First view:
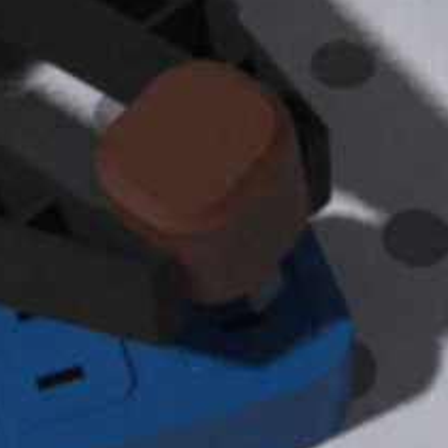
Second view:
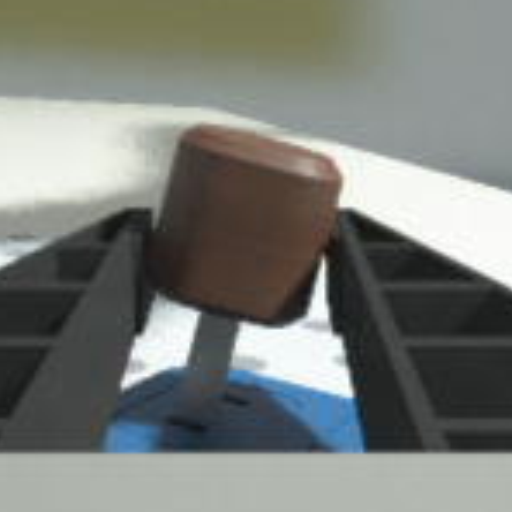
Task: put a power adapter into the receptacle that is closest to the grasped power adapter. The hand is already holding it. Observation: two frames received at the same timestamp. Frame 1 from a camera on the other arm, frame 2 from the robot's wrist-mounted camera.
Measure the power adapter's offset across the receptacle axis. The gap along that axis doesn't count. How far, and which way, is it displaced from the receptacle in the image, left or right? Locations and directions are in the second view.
2 mm left
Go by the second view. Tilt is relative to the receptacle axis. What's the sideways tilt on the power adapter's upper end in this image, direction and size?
Right, 11°
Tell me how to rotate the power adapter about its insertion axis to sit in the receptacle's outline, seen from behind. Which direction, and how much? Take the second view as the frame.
Clockwise, 29 degrees
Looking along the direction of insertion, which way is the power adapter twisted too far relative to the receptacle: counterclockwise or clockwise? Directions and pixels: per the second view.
counterclockwise
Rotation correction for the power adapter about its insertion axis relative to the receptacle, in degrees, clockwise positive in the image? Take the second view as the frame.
+29
